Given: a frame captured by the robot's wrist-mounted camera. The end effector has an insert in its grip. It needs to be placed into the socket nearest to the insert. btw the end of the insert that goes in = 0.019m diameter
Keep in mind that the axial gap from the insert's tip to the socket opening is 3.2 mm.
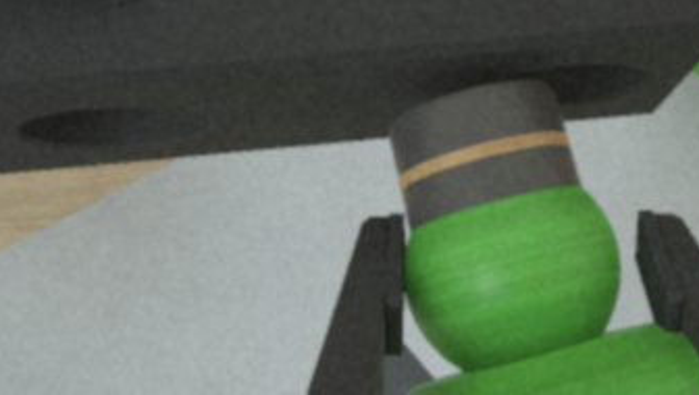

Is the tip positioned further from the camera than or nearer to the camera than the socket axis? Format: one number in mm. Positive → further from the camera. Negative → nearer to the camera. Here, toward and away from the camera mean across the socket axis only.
-10.6
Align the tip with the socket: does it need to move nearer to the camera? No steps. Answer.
no
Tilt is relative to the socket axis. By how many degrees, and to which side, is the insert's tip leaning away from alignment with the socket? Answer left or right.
8 degrees, left
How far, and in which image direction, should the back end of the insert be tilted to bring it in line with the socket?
8° to the left
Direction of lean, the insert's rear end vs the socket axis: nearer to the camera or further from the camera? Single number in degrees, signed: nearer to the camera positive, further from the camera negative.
-1
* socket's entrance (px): (558, 90)
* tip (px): (470, 107)
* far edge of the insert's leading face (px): (474, 121)
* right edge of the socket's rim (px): (646, 80)
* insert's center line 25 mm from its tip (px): (531, 346)
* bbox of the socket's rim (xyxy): [470, 65, 647, 111]
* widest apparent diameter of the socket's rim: 177 px
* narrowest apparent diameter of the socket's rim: 41 px
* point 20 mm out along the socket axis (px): (583, 263)
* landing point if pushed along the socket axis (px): (467, 79)
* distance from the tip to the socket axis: 14.9 mm
